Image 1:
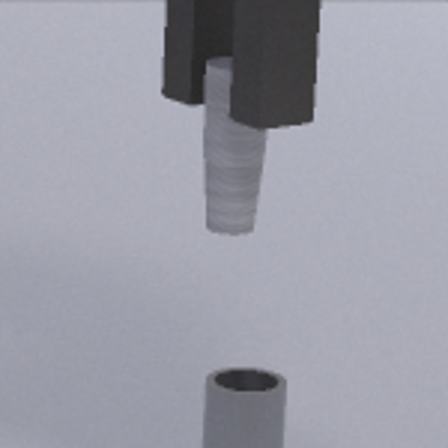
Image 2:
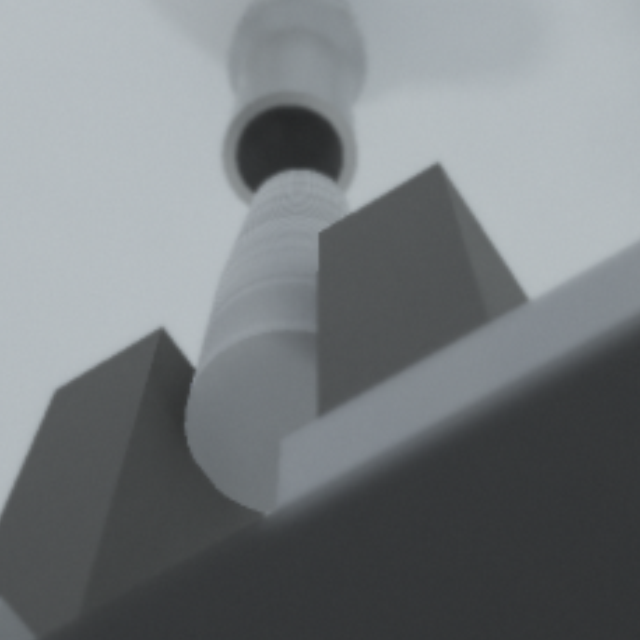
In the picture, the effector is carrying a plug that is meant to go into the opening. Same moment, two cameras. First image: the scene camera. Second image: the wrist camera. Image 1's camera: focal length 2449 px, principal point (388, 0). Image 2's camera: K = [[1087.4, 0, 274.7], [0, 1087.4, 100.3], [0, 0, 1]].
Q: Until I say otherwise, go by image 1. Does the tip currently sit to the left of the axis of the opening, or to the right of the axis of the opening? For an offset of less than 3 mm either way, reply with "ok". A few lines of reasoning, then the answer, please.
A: Tip at (230, 228), opening at (246, 380)
Gap along the axis ≈ 39.6 mm
Pushed straight in, it lands at (222, 377)
Its miss has a component of 24.6 px left
Scale that way ≈ 3.89 px/mm
Offset = 24.6 / 3.89 = 6.3 mm
Answer: left

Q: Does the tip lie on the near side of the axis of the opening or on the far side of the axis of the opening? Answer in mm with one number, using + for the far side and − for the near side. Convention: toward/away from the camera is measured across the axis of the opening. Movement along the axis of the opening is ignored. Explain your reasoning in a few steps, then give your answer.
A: Image 1: tip at (230, 228), opening at (246, 380)
Image 2: tip at (300, 218), opening at (289, 156)
Let g be the gap along the axis, d the offset away from image 1's camera, and s the offset to the right in image 1
s ≈ -6.3 mm
In image 1 it looks 38.0 mm out along the axis: 0.95 g + 0.33 d = 38.0
In image 2 it looks 1.8 mm across the axis (right is positive): 1.0 d - 0.01 s = 1.8
Solving: g = 39.4 mm, d = 1.7 mm
Answer: 1.7
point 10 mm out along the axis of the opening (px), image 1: (248, 343)
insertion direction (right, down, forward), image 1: [-0.06, 0.98, 0.17]
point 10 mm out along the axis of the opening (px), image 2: (287, 179)
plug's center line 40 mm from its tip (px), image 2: (291, 405)
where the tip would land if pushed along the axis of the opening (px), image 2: (304, 118)

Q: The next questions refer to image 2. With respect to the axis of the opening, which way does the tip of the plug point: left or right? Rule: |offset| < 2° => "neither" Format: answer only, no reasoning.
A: neither

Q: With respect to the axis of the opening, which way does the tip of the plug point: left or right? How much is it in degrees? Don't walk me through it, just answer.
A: 0°
